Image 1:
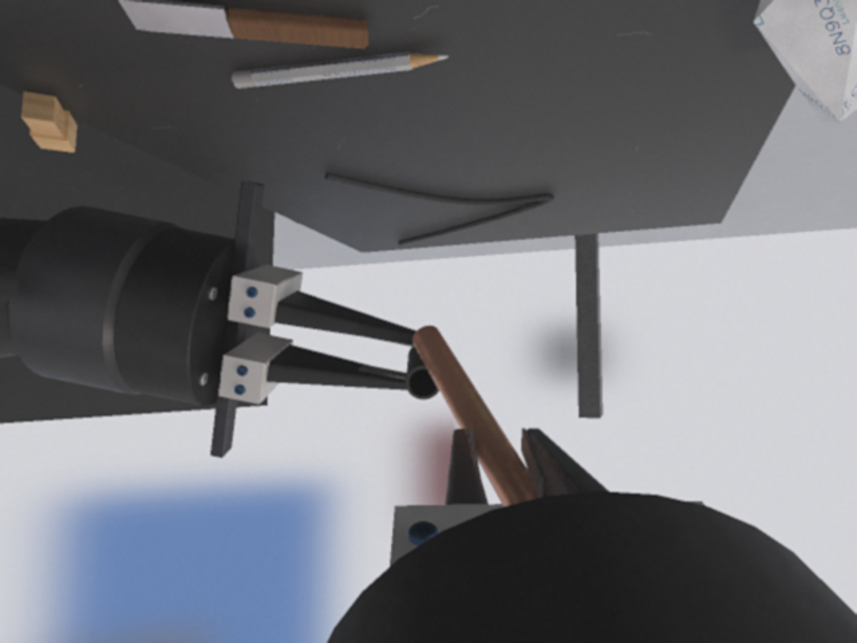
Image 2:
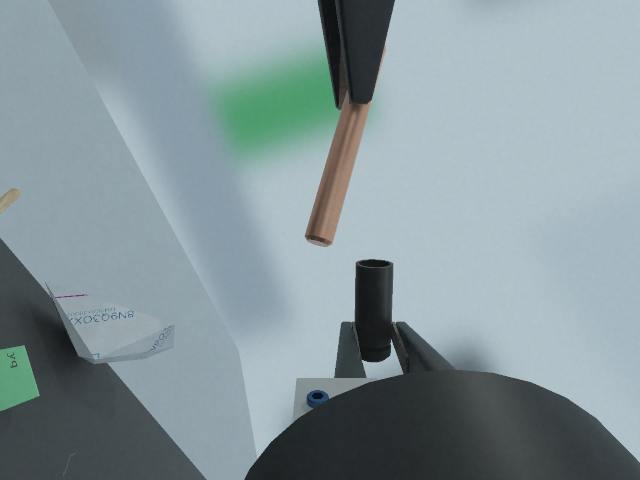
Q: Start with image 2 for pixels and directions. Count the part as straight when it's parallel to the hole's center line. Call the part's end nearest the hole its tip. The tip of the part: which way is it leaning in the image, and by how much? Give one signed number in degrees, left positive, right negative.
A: 14°

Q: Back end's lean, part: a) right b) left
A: a

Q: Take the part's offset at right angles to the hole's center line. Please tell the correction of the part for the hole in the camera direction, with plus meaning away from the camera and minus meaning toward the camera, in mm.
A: +4.6 mm

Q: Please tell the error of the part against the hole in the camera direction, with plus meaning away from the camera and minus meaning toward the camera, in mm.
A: -4.6 mm

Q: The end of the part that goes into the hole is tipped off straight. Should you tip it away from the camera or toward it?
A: away

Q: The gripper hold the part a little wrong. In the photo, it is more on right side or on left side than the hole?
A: Left side

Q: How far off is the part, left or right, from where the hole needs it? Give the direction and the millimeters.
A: 19.8 mm left

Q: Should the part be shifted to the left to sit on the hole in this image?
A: No
